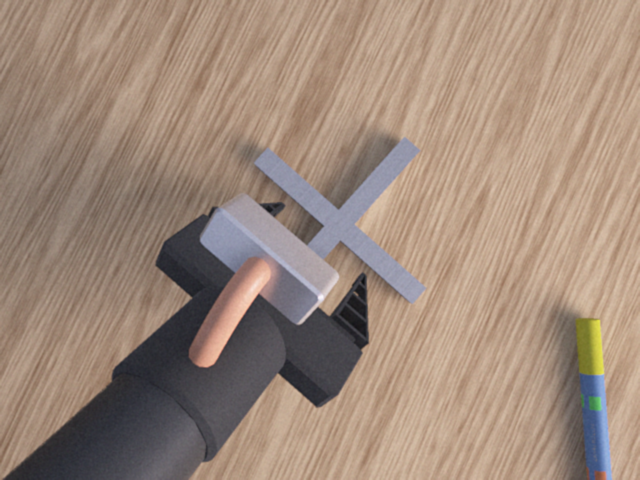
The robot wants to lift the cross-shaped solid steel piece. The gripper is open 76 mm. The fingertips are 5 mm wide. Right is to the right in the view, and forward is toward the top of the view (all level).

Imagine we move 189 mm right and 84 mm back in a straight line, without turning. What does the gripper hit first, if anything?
The cross-shaped solid steel piece
